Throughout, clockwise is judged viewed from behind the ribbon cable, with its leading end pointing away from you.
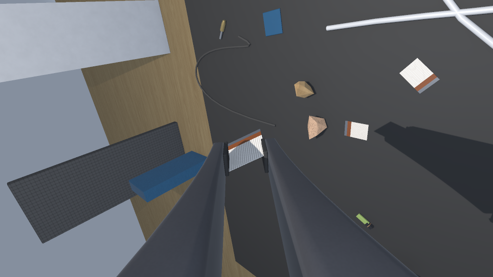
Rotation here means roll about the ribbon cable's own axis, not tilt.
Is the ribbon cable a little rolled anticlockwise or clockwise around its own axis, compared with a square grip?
Anticlockwise
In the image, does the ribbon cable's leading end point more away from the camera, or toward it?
Away
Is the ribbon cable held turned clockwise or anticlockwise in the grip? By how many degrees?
Anticlockwise, 23 deg
